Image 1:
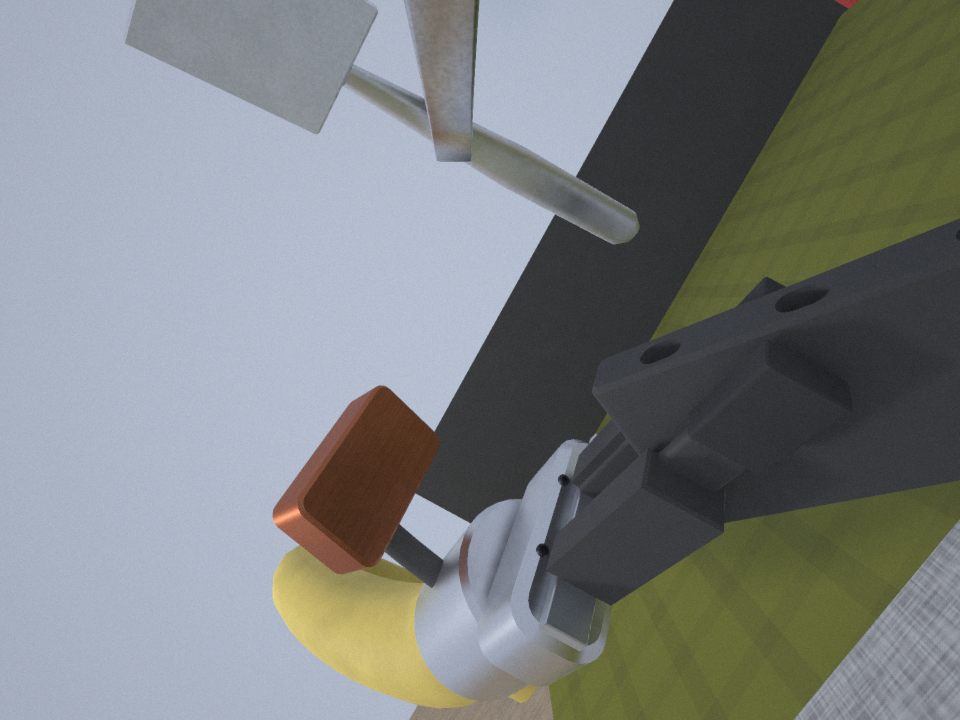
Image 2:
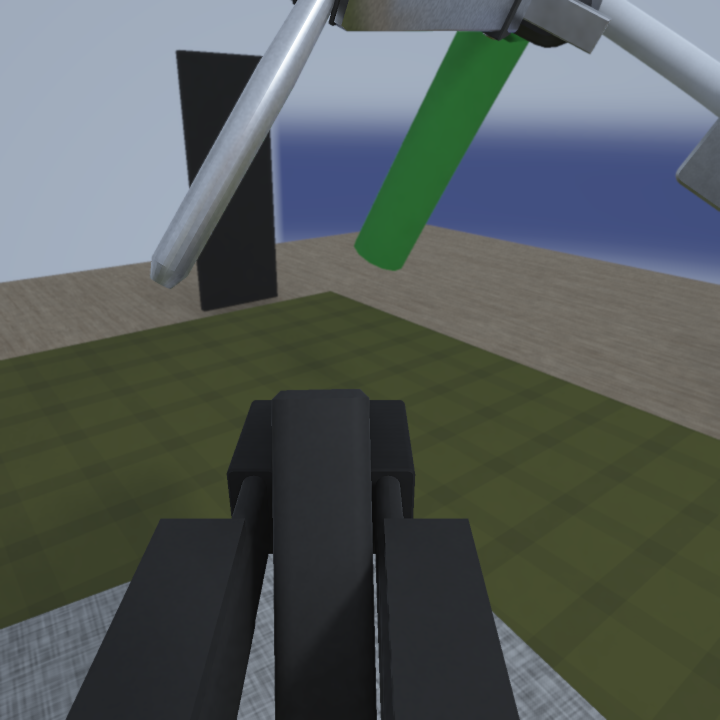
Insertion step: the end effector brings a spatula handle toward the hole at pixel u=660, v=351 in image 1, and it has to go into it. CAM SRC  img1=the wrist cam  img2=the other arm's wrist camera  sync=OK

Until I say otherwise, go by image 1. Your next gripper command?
Swing the spatula handle's rear end 20° to the right and 27° further from the camera, pivoting on its leading end. Turn it 16° clockwise, as seen from its rear end. Shift the spatula handle 11 mm to the left and 32 mm nearer to the camera. Then slide it straight in.
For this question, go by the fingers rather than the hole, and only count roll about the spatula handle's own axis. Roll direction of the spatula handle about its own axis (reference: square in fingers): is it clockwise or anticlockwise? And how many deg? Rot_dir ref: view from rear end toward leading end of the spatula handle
Anticlockwise, 24°
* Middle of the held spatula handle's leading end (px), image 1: [630, 232]
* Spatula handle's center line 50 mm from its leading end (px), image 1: [506, 163]
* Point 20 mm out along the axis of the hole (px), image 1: [623, 296]
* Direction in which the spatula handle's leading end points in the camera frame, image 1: [0.79, 0.24, 0.56]
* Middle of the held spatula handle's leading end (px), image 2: [161, 282]
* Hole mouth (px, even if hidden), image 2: [325, 392]
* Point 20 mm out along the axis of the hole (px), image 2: [323, 297]
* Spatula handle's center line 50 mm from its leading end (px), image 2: [281, 66]
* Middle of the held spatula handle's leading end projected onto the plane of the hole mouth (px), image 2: [160, 396]
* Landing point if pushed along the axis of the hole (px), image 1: [668, 290]
